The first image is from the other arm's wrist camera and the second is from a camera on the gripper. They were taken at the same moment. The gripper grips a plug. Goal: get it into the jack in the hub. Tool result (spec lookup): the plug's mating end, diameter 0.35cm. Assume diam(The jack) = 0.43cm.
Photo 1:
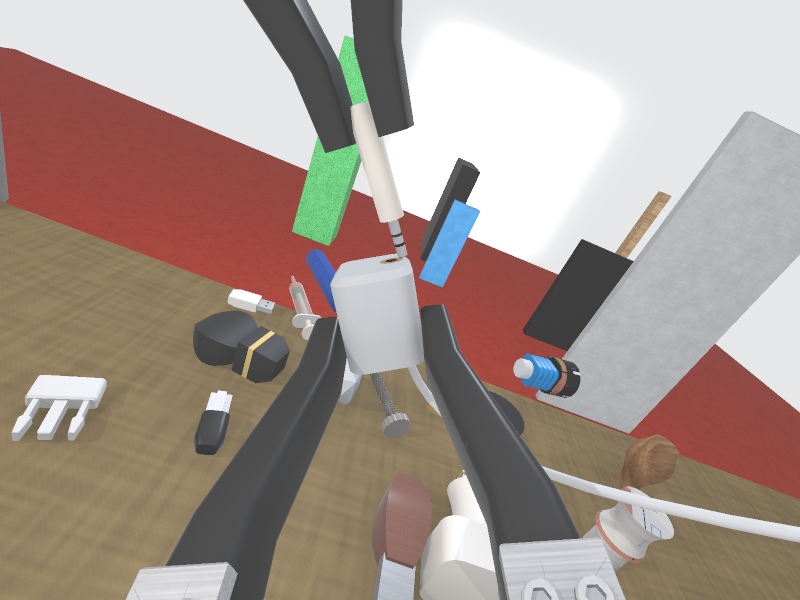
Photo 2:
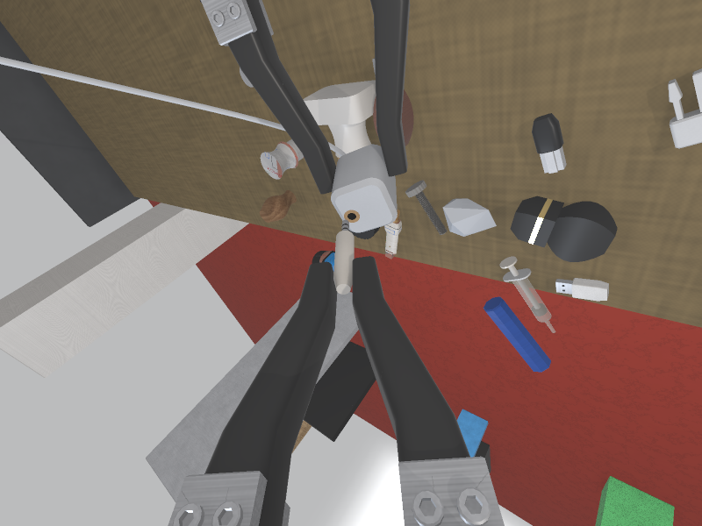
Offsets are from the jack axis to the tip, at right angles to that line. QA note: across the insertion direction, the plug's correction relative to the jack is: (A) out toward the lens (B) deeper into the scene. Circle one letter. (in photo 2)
A
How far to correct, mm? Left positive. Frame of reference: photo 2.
-2.8 mm
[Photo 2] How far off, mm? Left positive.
2.8 mm
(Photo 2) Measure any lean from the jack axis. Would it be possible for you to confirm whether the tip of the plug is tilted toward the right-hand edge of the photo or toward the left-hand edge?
It is tilted toward the left-hand edge.
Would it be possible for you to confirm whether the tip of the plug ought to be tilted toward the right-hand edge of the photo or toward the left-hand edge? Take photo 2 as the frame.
It ought to be tilted toward the right-hand edge.
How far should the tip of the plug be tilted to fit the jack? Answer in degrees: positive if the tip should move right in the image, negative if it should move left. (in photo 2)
+3°
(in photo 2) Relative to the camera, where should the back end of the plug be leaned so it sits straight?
Away from the camera
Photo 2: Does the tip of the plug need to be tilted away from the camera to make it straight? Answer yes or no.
no
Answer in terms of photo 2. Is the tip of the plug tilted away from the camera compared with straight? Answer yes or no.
yes
